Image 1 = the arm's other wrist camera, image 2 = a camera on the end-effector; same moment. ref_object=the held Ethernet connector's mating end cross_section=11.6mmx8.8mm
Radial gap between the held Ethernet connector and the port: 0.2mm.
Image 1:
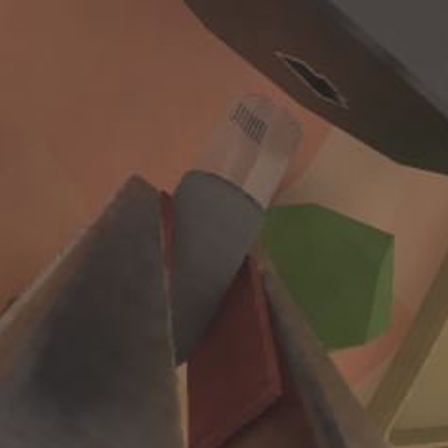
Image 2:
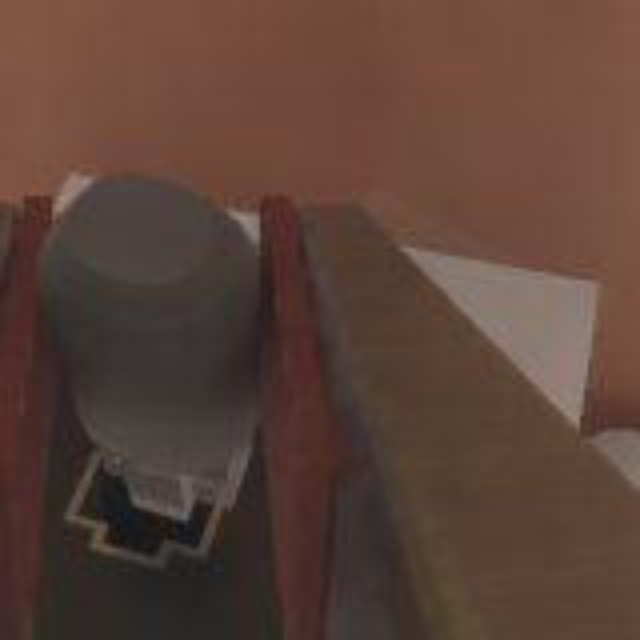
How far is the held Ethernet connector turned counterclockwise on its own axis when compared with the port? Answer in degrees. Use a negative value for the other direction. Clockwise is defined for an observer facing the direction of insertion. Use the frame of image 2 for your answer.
-1
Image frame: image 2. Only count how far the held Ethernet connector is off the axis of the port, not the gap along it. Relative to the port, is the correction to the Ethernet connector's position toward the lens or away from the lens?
Away from the lens
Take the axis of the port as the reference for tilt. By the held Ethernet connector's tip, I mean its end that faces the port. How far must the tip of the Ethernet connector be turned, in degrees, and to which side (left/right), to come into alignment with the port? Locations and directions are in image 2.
4 degrees, left
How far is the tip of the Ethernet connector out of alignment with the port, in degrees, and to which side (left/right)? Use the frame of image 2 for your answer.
4 degrees, right
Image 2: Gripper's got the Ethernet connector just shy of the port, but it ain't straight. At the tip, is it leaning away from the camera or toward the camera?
Away
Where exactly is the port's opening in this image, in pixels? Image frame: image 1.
(312, 80)
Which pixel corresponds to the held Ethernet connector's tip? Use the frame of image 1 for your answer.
(269, 113)
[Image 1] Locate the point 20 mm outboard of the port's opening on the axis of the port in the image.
(240, 176)
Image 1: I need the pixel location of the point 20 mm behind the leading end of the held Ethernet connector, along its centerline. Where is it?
(212, 220)
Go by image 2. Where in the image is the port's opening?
(148, 503)
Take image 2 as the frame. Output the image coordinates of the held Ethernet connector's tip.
(180, 459)
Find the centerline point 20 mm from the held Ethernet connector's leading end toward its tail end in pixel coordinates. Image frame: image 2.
(166, 380)
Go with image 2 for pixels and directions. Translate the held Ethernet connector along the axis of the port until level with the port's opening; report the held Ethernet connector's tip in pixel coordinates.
(179, 512)
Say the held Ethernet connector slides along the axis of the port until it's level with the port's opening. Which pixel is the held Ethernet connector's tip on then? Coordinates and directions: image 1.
(302, 69)
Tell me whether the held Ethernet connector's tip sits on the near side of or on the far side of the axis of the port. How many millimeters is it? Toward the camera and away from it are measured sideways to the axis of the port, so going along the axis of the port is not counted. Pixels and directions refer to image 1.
1.9 mm to the near side
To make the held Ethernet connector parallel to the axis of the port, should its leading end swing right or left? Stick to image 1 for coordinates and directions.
Right
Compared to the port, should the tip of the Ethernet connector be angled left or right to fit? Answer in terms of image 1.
Right.
